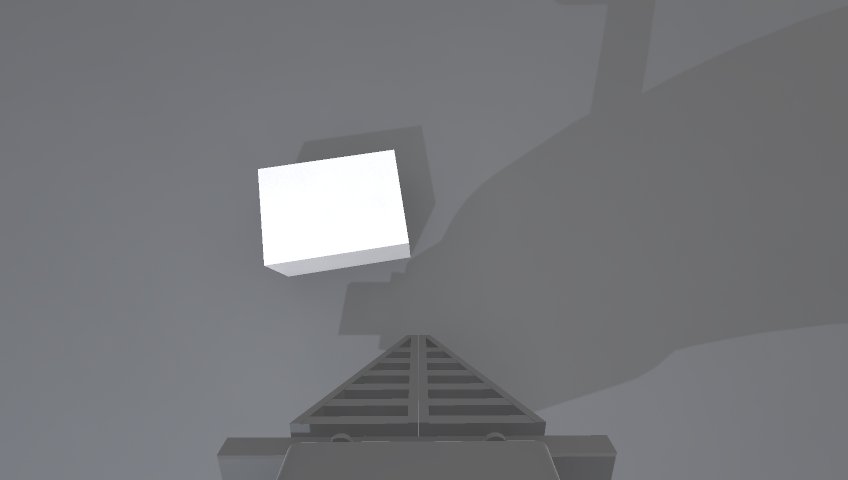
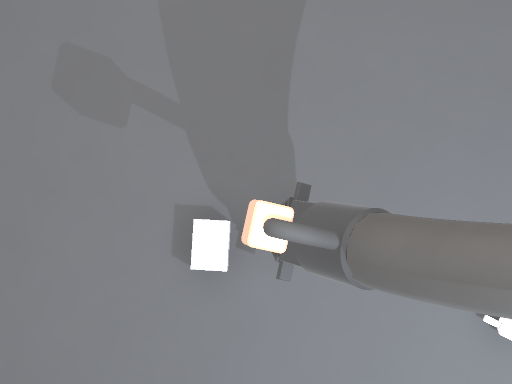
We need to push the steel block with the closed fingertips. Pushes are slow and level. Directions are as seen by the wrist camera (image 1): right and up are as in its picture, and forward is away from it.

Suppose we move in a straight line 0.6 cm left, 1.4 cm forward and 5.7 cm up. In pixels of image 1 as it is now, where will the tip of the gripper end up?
[404, 194]

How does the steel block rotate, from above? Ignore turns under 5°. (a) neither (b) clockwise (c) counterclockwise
c
